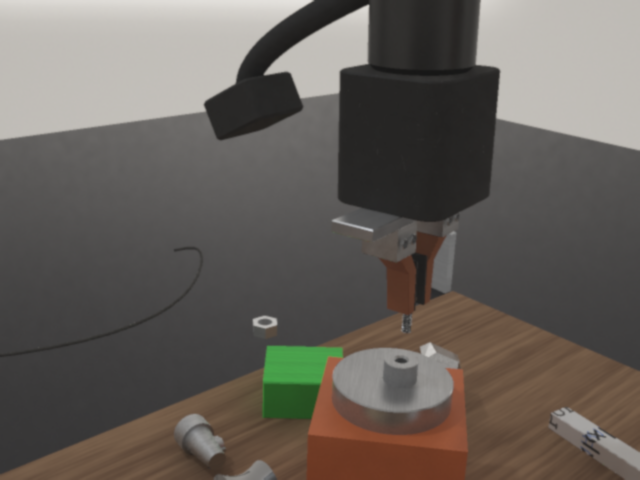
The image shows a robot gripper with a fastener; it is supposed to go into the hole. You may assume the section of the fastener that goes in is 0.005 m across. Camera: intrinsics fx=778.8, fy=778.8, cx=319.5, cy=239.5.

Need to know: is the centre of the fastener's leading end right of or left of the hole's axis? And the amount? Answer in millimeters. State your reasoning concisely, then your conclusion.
Tip at (406, 331), hole at (401, 359)
Gap along the axis ≈ 16.7 mm
Pushed straight in, it lands at (403, 359)
Its miss has a component of 2.7 px right
Scale that way ≈ 1.88 px/mm
Offset = 2.7 / 1.88 = 1.4 mm
Final answer: Right, 1.4 mm
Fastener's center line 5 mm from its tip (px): (406, 323)
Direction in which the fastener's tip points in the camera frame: [-0.03, 0.93, 0.36]
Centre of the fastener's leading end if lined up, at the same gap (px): (403, 331)
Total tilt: 0 deg
